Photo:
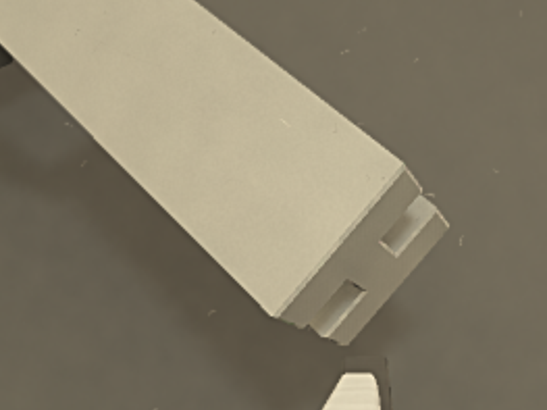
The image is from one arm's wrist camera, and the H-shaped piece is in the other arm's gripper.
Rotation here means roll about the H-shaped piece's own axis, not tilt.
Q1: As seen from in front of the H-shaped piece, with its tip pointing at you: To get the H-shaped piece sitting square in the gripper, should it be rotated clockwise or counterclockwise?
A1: Clockwise
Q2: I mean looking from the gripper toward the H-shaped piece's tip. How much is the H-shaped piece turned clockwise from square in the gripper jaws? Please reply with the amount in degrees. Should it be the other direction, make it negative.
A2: 30
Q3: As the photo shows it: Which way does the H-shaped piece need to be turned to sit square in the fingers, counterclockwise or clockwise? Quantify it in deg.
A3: 30° clockwise
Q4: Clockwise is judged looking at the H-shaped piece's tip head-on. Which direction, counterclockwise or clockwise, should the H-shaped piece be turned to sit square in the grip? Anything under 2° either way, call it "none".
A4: Clockwise
